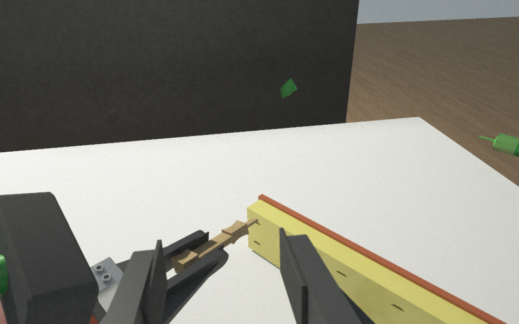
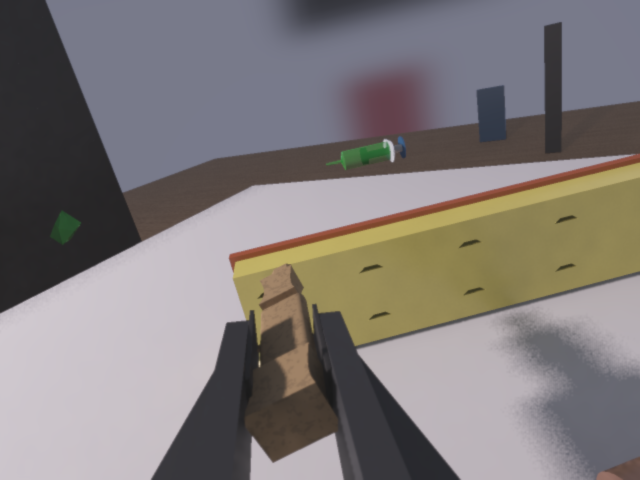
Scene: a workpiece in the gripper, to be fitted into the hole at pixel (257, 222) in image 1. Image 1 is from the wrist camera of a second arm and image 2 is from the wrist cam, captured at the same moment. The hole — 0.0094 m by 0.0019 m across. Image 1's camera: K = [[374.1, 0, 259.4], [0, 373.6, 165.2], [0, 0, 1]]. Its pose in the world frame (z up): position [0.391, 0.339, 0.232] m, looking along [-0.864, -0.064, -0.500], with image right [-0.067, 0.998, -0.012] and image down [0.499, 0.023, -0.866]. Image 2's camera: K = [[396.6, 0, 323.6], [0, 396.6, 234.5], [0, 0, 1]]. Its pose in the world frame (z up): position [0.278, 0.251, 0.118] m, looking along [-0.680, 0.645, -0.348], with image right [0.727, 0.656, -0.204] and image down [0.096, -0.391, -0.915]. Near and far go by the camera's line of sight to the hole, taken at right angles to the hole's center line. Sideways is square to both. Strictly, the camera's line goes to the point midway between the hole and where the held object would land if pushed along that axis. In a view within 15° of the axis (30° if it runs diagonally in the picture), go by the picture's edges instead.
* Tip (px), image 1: (255, 218)
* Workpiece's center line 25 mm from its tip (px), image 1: (228, 236)
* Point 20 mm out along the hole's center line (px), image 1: (237, 235)
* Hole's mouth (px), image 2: (269, 293)
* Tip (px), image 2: (280, 267)
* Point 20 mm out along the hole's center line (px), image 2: (269, 324)
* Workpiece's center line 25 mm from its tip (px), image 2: (283, 305)
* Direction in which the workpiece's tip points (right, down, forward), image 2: [-0.13, -0.33, 0.94]
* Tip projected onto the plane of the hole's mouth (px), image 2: (279, 257)
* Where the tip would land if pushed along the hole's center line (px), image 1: (263, 213)
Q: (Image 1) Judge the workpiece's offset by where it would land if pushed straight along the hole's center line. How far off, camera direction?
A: 13.8 mm too close to the camera.
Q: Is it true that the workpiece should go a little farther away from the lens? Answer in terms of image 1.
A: Yes
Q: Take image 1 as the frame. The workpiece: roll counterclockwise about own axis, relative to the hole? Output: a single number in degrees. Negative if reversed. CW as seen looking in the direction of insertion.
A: 14.0
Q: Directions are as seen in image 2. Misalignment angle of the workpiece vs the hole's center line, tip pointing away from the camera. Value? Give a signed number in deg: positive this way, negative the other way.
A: 0.0
